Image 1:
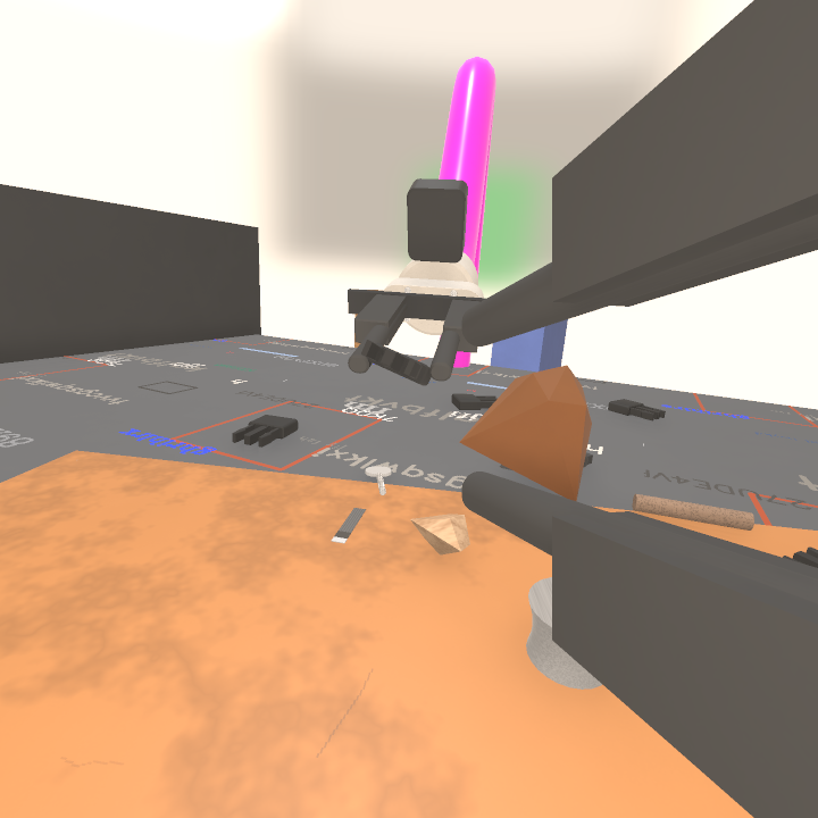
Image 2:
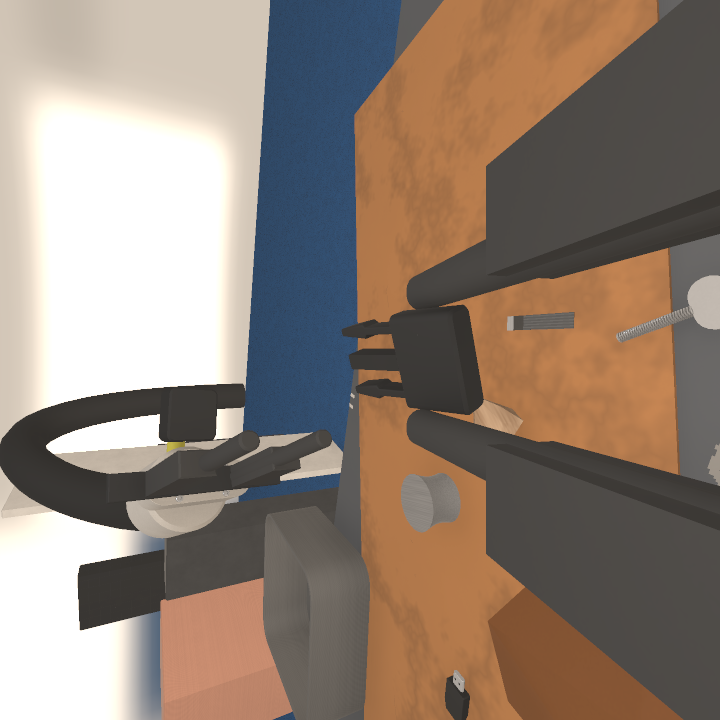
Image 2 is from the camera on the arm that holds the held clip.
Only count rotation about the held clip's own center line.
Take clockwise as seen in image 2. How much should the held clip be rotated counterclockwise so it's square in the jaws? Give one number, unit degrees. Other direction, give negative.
-19

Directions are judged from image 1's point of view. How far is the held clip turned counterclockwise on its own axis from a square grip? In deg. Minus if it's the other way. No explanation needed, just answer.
-19

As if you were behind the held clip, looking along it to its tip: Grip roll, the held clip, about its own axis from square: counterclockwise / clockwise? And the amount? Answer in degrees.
counterclockwise, 19 degrees
